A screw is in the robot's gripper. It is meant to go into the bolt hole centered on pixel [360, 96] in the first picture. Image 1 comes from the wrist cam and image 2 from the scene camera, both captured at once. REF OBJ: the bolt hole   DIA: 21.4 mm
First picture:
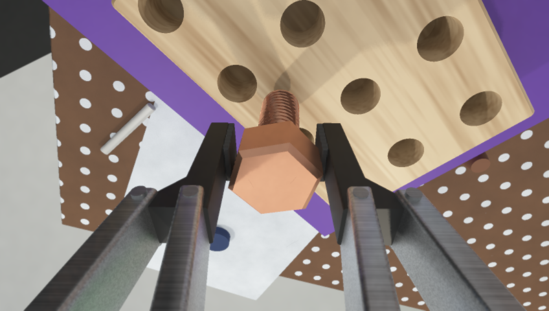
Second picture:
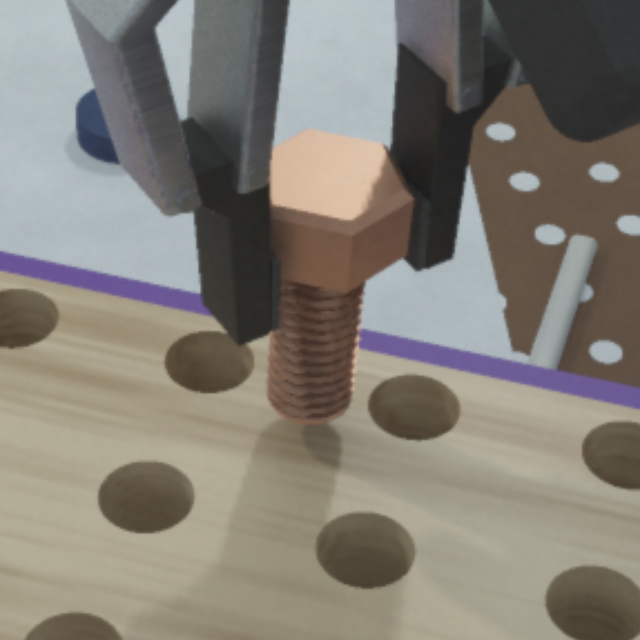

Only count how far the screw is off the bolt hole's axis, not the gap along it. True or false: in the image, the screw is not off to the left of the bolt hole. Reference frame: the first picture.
False
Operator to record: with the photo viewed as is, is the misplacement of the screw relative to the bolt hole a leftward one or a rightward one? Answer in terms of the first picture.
Leftward
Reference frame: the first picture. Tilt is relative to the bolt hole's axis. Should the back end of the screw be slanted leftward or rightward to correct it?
It should be slanted rightward.
